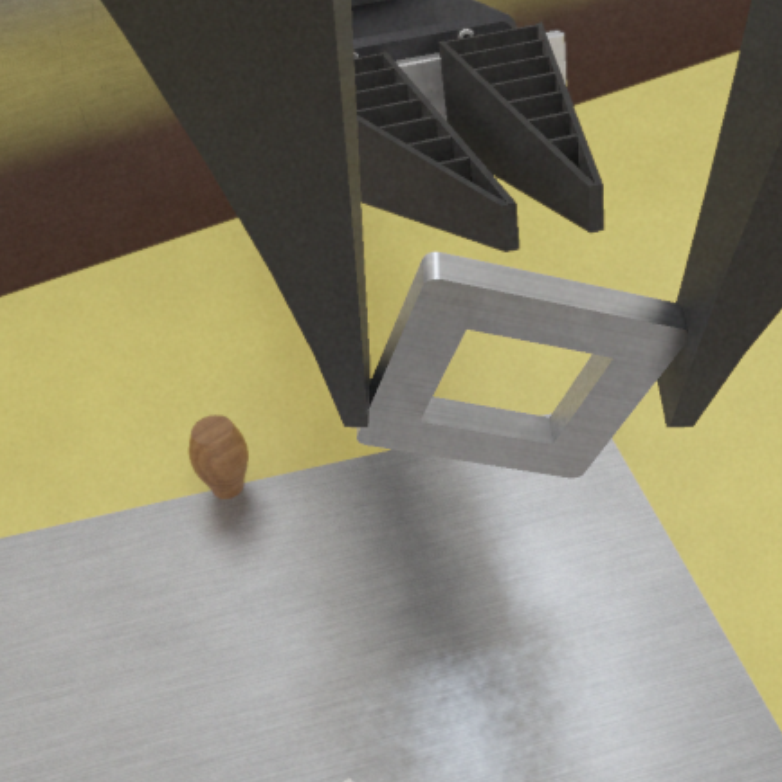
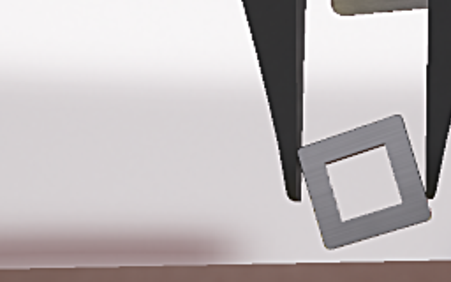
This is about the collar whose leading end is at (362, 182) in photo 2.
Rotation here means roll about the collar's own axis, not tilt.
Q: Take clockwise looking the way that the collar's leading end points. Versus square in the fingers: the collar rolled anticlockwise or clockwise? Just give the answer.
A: clockwise
